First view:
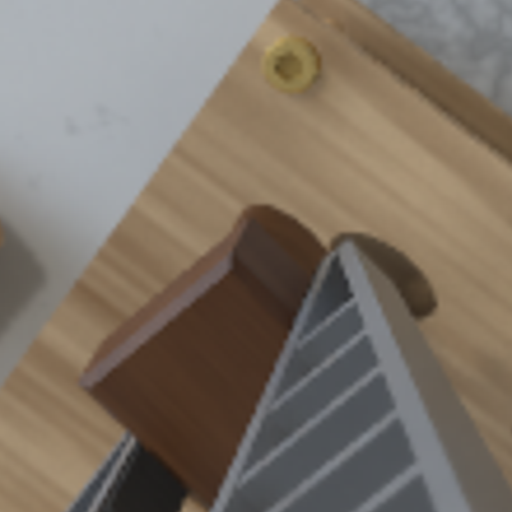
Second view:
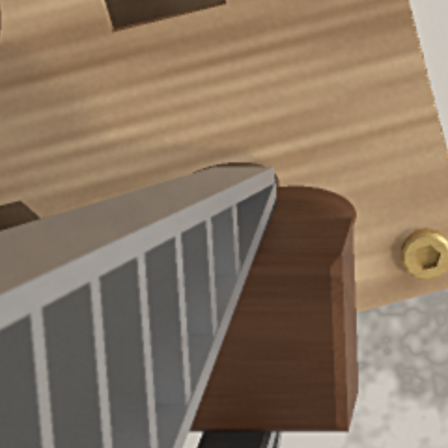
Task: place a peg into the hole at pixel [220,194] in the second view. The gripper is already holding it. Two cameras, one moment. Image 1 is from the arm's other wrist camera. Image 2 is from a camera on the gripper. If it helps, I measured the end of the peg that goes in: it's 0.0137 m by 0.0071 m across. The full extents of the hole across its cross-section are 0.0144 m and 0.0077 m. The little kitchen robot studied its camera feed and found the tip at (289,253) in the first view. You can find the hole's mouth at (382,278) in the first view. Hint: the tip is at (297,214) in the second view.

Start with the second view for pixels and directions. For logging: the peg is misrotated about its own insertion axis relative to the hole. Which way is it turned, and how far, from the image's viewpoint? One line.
clockwise 13 degrees
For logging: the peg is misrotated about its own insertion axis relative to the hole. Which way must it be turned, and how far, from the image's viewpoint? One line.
counterclockwise 13 degrees
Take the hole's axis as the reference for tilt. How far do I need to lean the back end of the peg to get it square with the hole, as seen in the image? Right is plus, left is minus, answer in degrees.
7°
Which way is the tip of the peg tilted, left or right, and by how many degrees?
Right, 7 degrees
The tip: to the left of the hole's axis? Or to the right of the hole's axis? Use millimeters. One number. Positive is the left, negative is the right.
-9.2
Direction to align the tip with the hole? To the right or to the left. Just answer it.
left
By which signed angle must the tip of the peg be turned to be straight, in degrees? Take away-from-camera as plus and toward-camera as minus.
+4°
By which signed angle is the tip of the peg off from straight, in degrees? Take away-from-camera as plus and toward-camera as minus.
-4°
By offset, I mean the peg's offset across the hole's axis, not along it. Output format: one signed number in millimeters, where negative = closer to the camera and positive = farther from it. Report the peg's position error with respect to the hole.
-2.8
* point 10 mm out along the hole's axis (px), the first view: (359,308)
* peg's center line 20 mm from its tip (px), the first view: (253,335)
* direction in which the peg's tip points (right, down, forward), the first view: [0.00, -0.25, 0.97]
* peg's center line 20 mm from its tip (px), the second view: (267,290)
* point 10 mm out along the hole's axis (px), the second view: (215,224)
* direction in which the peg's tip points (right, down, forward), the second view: [0.00, -0.25, 0.97]
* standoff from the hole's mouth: 11.5 mm
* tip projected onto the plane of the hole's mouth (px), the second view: (299,181)
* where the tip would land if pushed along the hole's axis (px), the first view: (318,221)
